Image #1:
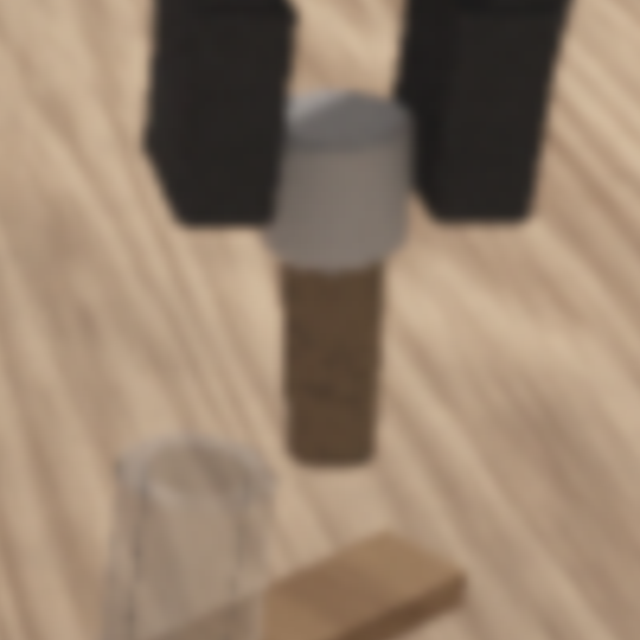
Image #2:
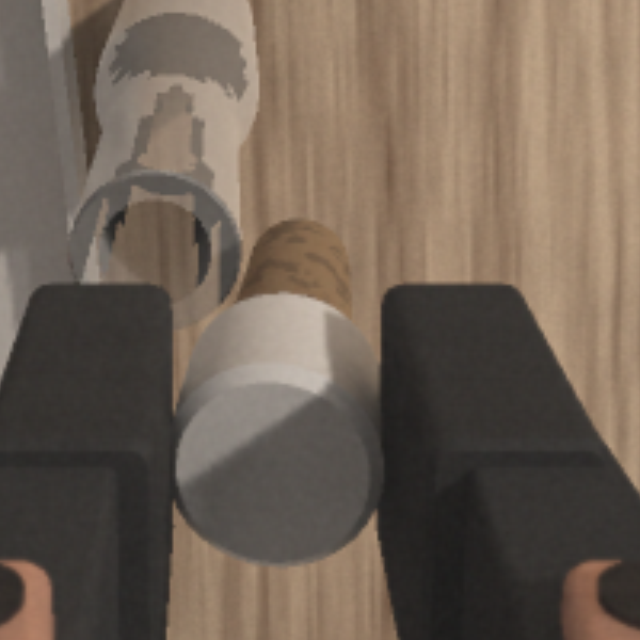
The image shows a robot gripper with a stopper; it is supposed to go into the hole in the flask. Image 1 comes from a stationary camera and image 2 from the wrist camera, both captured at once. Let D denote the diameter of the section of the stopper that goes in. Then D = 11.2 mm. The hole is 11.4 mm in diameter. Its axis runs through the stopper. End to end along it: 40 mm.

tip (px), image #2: (299, 266)
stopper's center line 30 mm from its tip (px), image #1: (334, 201)
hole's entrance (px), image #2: (154, 253)

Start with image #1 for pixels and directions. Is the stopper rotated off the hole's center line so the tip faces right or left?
right

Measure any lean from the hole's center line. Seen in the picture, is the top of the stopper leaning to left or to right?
left
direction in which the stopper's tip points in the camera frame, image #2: [0.10, -0.16, 0.98]
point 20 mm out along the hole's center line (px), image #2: (143, 339)
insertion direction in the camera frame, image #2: [0.00, -0.18, 0.98]
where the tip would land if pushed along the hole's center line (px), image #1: (328, 470)
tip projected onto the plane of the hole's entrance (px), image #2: (298, 256)
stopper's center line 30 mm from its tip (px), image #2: (280, 408)
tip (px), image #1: (331, 449)
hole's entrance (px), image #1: (197, 470)
